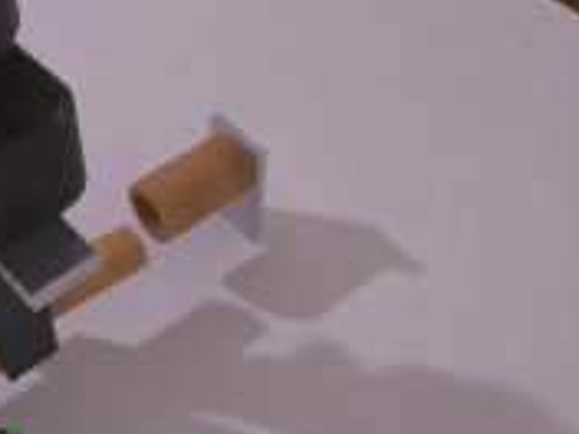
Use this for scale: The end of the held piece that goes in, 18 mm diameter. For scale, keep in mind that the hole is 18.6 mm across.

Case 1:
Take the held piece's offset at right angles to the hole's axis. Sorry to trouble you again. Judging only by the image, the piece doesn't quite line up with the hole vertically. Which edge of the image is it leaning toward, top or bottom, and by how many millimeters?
Bottom, 7 mm
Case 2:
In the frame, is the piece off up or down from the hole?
down
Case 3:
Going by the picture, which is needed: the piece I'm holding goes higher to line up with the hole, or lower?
higher
